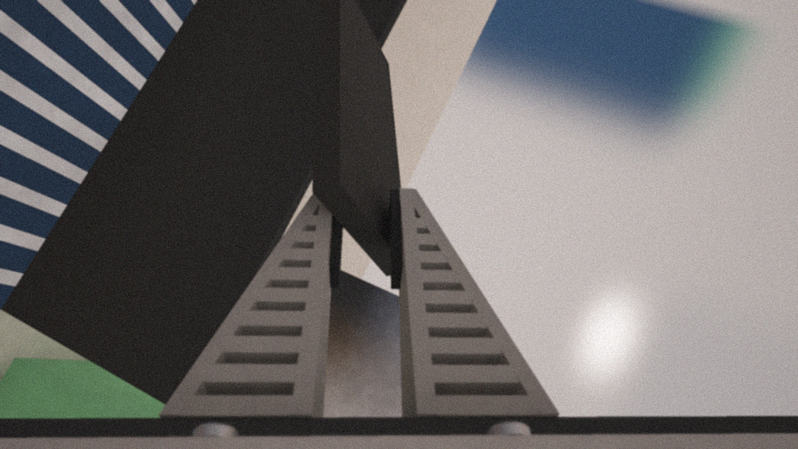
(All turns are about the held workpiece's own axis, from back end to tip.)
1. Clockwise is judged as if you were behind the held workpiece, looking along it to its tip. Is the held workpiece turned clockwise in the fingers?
no
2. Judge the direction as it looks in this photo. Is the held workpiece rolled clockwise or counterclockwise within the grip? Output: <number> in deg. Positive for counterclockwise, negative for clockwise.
27
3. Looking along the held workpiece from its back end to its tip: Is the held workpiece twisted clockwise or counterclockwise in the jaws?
counterclockwise
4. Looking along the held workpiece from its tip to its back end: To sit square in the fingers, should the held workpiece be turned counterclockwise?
yes
